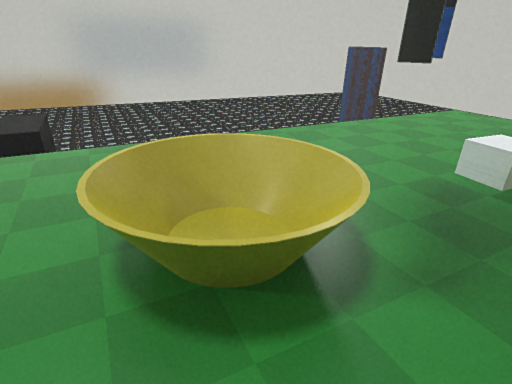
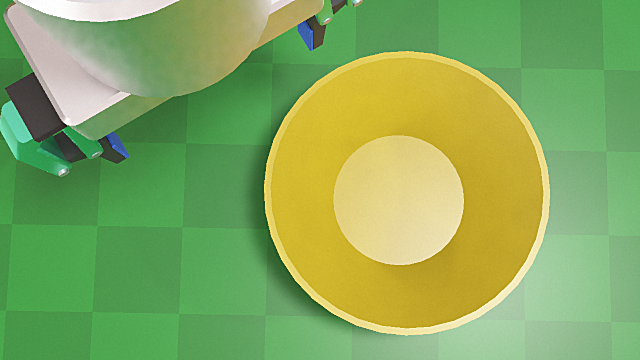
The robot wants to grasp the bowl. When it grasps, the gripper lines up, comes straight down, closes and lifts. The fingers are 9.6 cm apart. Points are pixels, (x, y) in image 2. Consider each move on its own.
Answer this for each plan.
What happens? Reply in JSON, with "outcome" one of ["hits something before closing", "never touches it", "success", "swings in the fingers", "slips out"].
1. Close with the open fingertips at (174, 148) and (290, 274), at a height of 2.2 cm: {"outcome": "hits something before closing"}
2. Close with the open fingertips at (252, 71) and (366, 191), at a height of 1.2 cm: {"outcome": "swings in the fingers"}
